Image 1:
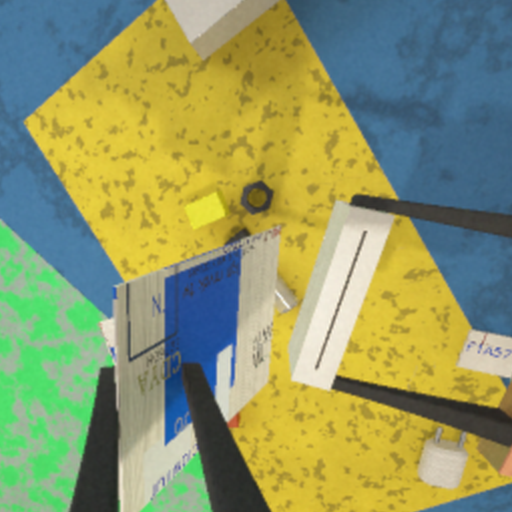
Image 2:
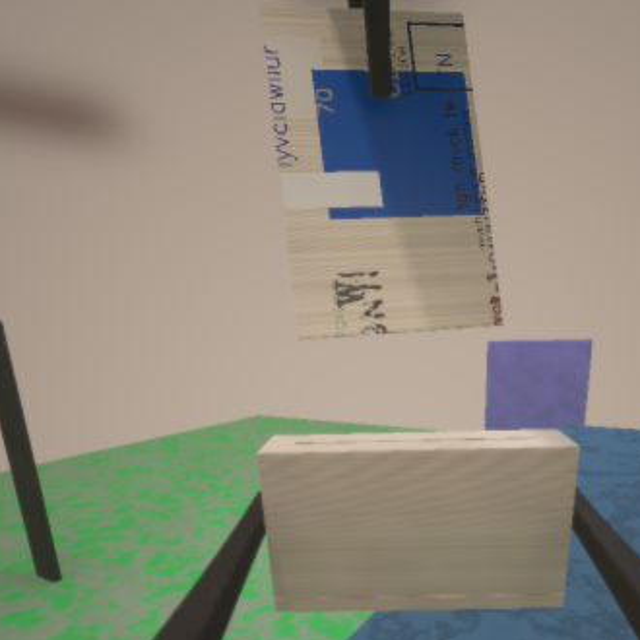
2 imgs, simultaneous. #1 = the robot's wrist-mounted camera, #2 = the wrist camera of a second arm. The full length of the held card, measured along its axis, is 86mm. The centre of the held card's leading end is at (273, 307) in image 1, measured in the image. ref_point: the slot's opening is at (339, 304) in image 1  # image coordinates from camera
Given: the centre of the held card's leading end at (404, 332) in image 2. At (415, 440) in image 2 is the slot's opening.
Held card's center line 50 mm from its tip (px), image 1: (202, 358)
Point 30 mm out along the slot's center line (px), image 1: (352, 329)
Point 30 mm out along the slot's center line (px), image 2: (414, 299)
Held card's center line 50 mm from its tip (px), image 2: (380, 143)
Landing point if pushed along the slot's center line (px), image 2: (405, 417)
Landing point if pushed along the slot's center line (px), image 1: (272, 292)
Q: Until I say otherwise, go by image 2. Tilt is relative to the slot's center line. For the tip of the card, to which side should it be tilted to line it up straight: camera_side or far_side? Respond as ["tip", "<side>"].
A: ["tip", "far_side"]
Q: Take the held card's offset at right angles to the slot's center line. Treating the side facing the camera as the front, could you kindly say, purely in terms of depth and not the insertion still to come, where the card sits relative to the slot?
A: Behind it
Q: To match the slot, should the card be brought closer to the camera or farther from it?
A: Closer
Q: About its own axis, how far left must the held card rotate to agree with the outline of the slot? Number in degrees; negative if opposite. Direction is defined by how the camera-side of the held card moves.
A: 11
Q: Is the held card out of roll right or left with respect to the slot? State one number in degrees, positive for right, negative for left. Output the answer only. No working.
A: 11
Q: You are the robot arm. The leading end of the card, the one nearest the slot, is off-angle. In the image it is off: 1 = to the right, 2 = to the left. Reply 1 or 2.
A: 1
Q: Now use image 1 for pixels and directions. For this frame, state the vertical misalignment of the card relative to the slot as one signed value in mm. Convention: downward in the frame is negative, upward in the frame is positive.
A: +3.0 mm
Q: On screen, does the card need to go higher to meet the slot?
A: No
